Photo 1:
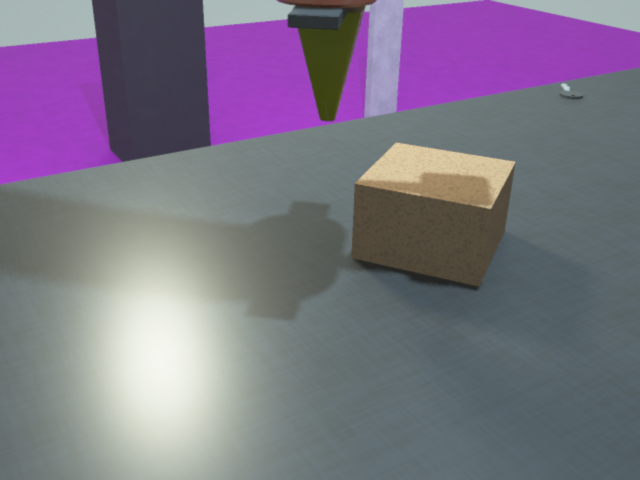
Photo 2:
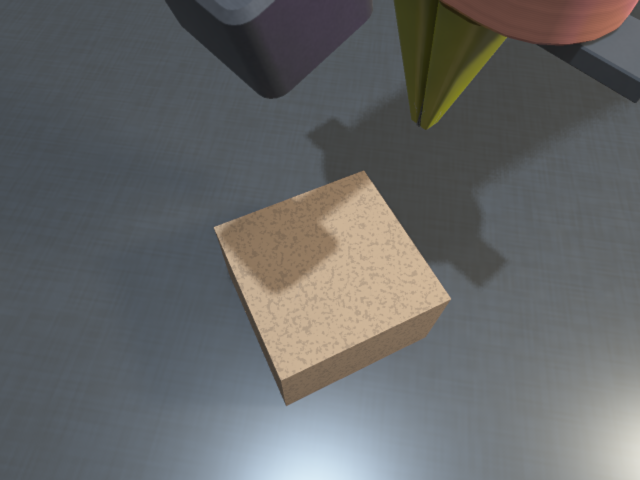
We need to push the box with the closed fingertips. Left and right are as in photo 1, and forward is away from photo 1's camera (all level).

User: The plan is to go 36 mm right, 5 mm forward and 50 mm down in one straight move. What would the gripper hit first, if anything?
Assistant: The box
